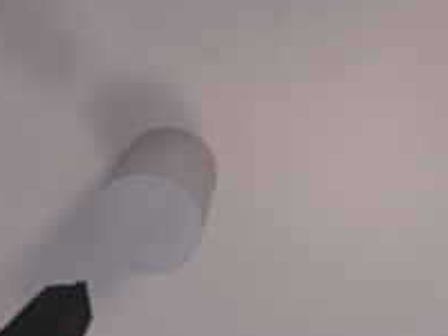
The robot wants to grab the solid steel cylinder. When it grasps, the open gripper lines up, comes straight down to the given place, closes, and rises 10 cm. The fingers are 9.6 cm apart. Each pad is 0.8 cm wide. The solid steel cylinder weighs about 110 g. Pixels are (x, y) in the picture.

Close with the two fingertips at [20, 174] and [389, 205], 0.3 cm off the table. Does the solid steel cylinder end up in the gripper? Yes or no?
Yes
